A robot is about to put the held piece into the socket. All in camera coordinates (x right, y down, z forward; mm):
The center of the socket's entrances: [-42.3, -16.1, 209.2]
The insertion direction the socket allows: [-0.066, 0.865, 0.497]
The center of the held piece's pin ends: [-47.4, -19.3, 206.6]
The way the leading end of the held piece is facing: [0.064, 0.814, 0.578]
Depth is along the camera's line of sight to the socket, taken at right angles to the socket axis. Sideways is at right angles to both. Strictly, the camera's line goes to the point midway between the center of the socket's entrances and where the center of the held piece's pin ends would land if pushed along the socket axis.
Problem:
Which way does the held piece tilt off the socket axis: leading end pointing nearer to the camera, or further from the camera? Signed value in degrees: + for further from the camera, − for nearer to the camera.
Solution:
4
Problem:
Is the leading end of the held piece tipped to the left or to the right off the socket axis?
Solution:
right
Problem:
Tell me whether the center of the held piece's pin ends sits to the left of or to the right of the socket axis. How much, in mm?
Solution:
left, 5.4 mm
